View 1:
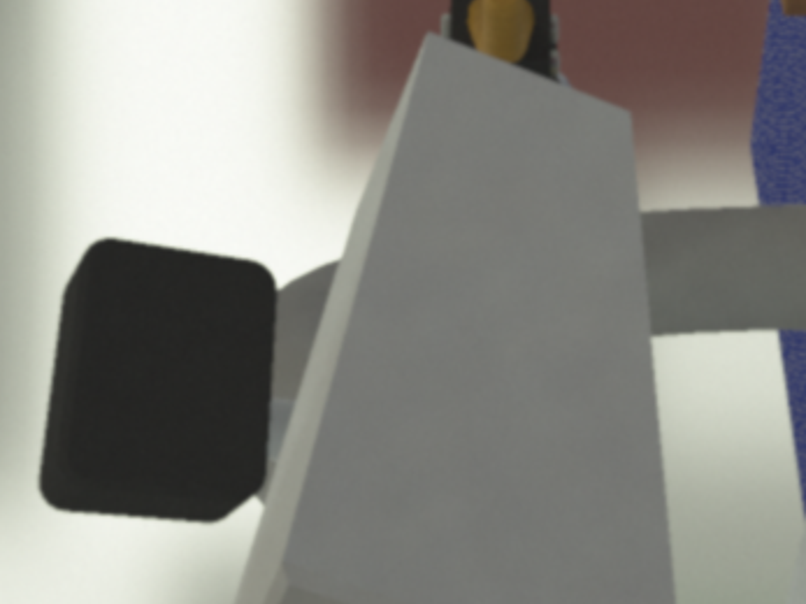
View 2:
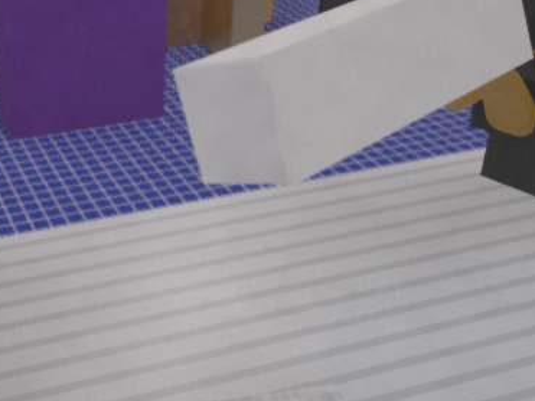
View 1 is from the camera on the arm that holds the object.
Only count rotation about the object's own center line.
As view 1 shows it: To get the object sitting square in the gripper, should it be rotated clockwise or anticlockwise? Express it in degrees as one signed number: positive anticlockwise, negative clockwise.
23
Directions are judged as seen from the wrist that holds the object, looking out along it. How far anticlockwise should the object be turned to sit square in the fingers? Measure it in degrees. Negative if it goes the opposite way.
23
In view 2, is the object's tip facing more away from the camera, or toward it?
toward
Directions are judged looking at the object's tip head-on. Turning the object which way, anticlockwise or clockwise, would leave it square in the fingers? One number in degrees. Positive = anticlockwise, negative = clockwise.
-23
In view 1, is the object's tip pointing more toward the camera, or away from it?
away
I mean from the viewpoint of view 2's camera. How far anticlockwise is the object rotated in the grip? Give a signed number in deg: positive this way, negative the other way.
23
